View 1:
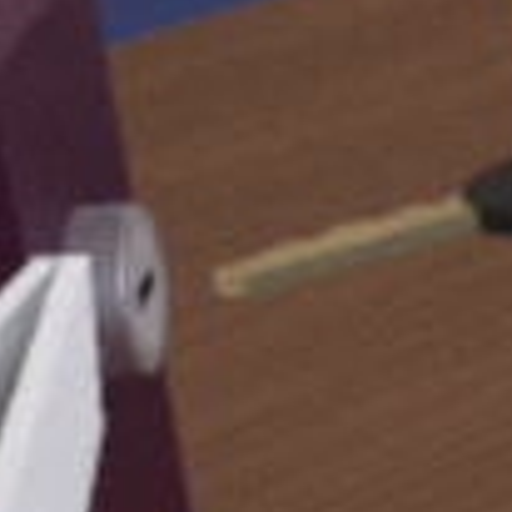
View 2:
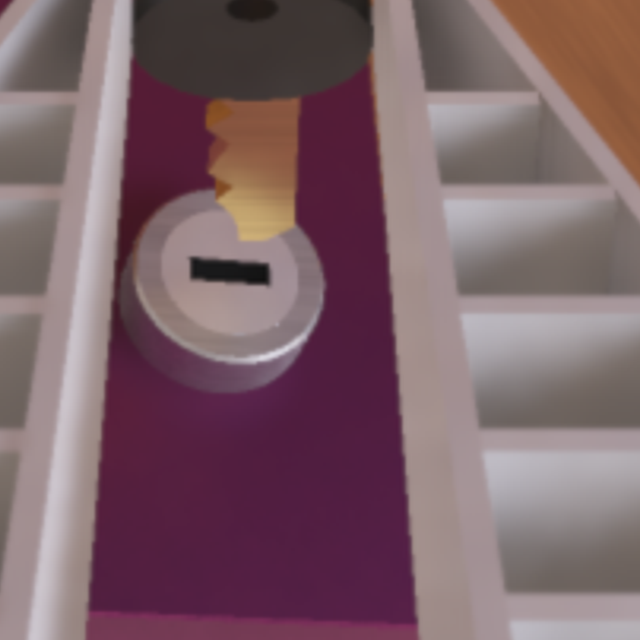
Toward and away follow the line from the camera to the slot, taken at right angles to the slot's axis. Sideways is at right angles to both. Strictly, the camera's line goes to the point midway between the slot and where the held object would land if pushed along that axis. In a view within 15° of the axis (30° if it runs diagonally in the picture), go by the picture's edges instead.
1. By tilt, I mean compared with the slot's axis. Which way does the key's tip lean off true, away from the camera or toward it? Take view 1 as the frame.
Toward
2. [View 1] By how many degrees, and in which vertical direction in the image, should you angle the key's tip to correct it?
11° up
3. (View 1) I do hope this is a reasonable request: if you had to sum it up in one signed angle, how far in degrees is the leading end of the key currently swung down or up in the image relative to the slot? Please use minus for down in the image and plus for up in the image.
-11°
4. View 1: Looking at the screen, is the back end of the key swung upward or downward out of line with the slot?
upward
